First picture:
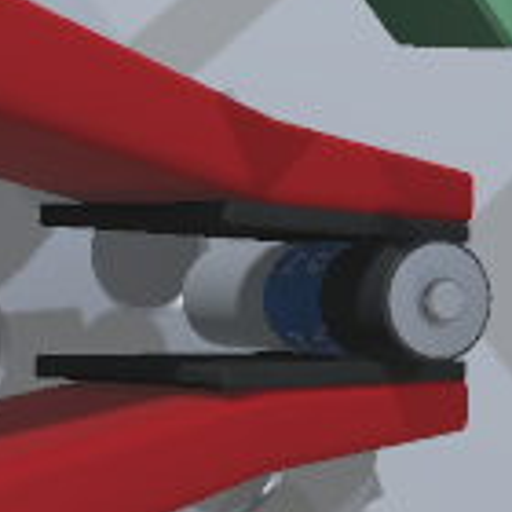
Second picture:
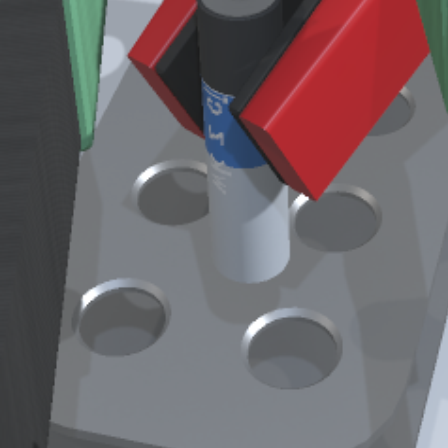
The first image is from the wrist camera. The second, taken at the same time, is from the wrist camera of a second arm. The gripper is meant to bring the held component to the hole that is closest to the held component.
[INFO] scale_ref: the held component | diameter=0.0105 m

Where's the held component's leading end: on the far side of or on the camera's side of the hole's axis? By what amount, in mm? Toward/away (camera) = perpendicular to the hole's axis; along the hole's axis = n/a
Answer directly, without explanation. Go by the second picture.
Far side, 2 mm
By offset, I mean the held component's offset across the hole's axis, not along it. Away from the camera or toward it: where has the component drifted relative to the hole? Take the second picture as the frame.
Away from it
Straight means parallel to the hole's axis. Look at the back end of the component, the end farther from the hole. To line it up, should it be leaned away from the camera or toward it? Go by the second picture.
Toward it
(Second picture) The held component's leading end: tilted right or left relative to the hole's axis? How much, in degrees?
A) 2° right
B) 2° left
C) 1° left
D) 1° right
B
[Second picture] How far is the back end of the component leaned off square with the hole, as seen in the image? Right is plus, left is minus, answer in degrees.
2°
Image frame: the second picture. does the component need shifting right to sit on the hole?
yes
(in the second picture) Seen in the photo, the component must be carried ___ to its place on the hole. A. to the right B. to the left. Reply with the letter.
A
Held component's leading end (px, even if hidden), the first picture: (227,296)
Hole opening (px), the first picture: (151,252)
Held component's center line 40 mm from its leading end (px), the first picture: (416,299)
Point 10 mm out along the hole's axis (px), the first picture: (188,252)
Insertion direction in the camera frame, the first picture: [-0.54, -0.01, 0.84]
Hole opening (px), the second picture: (291,347)
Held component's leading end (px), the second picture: (251,256)
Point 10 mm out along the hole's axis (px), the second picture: (287,297)
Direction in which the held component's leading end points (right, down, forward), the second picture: [0.03, 0.86, 0.51]
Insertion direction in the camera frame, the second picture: [0.06, 0.84, 0.54]
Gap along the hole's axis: 16 mm
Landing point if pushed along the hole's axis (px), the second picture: (258,338)
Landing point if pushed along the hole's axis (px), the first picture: (163,294)
